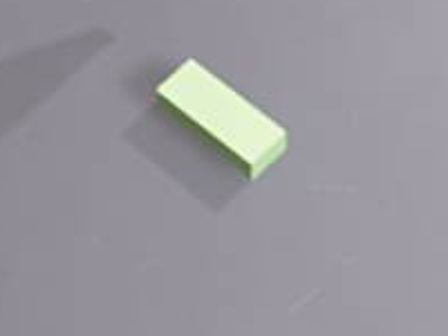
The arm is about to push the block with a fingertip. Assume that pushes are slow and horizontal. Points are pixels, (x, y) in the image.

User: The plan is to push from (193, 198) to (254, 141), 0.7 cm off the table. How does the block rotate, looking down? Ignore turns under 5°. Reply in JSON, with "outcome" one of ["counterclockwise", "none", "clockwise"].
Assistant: {"outcome": "counterclockwise"}
